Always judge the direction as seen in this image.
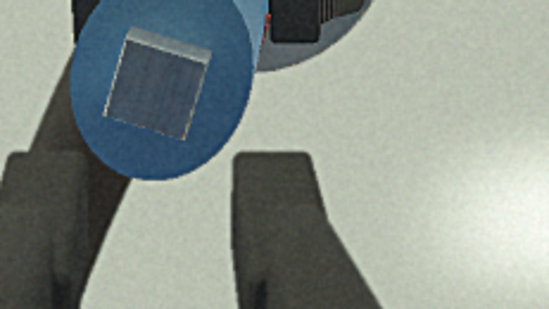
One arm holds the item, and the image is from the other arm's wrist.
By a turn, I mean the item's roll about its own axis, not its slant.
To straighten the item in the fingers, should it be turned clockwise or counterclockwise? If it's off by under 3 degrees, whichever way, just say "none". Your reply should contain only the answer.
Counterclockwise
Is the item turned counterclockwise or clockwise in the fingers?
Clockwise
